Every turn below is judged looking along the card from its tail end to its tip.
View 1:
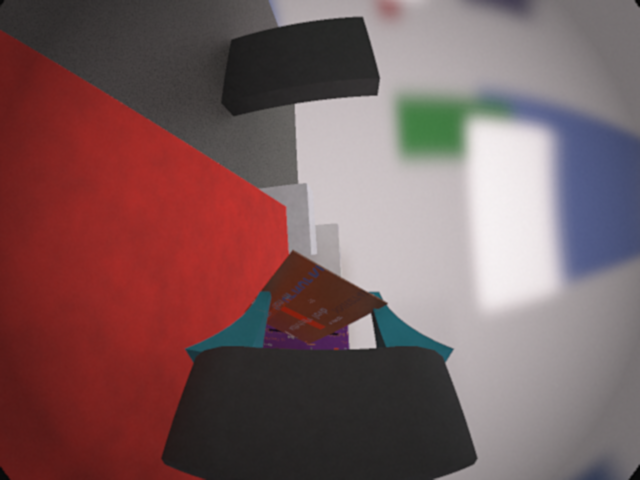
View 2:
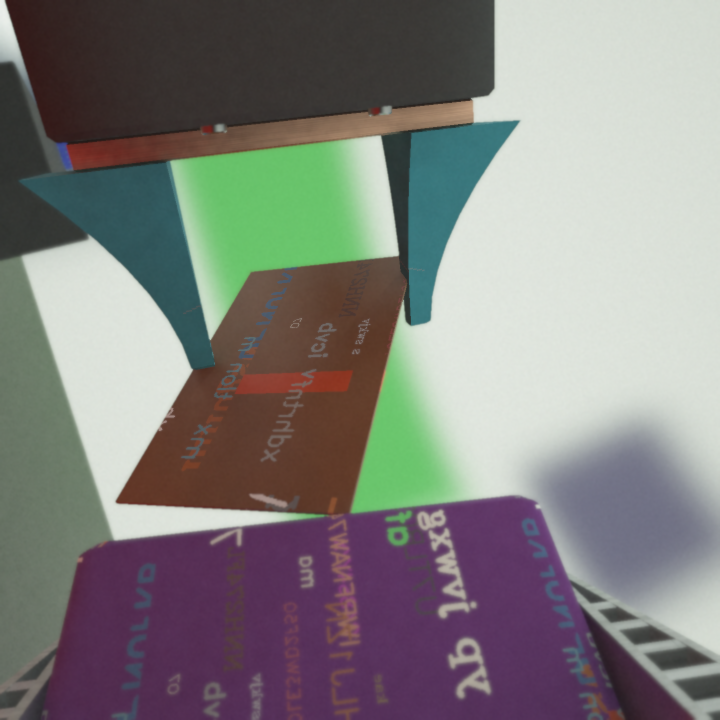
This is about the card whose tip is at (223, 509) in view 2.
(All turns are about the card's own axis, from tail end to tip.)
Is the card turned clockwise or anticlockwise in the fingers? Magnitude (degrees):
16° clockwise
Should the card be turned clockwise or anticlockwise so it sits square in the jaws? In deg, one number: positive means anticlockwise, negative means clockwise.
16
